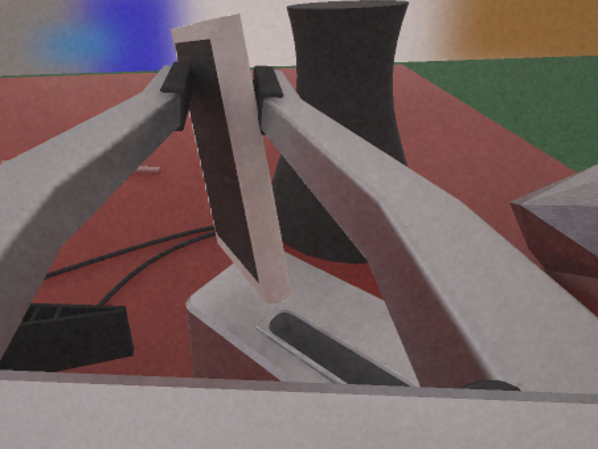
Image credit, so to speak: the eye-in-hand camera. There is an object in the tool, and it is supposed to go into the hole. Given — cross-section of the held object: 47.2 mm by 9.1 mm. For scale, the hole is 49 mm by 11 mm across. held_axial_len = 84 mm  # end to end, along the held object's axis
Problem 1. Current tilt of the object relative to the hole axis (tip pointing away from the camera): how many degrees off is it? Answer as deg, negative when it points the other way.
-4

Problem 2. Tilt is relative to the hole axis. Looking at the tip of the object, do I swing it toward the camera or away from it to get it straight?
Away

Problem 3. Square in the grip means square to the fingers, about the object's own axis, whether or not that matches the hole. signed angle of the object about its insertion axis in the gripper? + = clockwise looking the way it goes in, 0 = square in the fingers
-22°

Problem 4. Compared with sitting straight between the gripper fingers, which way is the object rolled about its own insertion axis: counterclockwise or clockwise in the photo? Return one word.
counterclockwise

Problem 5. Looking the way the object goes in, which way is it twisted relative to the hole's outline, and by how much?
Clockwise, 24°

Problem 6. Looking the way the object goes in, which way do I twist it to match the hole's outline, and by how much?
Counterclockwise, 24°

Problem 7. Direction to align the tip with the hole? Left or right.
Right

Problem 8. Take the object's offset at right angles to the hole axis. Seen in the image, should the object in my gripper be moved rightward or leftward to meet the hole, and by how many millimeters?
Rightward, 28.0 mm

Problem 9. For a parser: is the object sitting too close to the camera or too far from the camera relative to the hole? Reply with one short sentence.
It is too far from the camera.

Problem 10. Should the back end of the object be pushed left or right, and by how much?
Right, 9°

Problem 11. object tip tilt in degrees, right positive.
9
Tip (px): (249, 263)
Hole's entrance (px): (336, 356)
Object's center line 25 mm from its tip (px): (236, 197)
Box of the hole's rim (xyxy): [263, 307, 425, 423]
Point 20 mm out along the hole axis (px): (338, 303)
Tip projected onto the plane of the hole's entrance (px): (251, 307)
